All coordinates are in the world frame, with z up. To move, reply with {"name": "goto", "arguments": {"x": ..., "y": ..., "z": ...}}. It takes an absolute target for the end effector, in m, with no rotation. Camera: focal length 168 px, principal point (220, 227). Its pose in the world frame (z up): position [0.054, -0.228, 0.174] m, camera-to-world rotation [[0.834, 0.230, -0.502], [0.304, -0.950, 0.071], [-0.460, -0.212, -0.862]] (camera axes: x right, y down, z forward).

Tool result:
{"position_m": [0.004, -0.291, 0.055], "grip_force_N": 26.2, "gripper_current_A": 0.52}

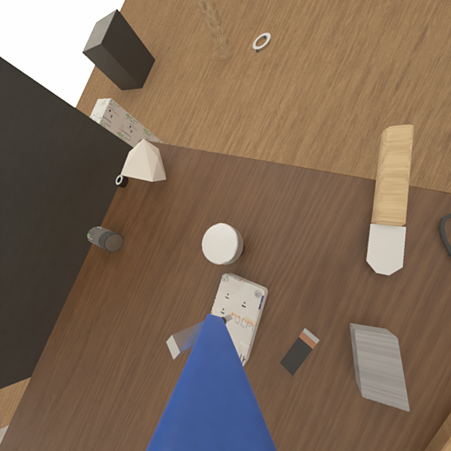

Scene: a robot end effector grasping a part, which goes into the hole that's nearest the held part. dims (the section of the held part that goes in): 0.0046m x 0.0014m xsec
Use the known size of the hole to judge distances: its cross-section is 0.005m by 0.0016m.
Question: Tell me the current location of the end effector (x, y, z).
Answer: [0.004, -0.291, 0.055]
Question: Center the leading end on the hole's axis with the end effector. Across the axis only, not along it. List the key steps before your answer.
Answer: Now at [0.004, -0.291, 0.055]
Move by [0.001, 0.005, 0.000]
x: 0.004 + 0.001 = 0.005
y: -0.291 + 0.005 = -0.286
z: 0.055 + 0.000 = 0.055
Answer: {"name": "goto", "arguments": {"x": 0.005, "y": -0.286, "z": 0.055}}
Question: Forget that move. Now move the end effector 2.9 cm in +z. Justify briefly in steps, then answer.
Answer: Now at [0.004, -0.291, 0.055]
Move by [0.000, 0.000, 0.029]
x: 0.004 + 0.000 = 0.004
y: -0.291 + 0.000 = -0.291
z: 0.055 + 0.029 = 0.084
Answer: {"name": "goto", "arguments": {"x": 0.004, "y": -0.291, "z": 0.084}}
